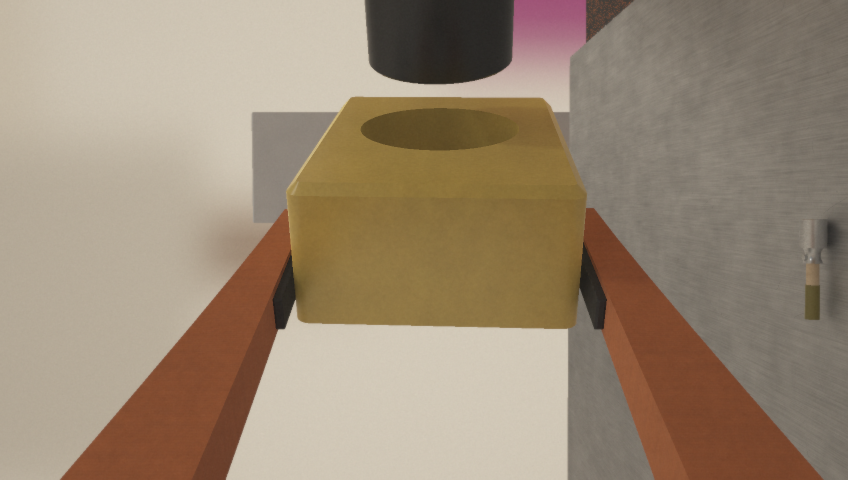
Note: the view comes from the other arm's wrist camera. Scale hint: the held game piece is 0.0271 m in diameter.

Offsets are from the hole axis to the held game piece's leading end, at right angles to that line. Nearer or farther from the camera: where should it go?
nearer
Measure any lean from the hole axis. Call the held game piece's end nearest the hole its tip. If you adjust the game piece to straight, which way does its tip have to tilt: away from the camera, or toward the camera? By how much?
Toward the camera, 8 degrees
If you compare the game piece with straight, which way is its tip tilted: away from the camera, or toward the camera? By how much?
Away from the camera, 8 degrees
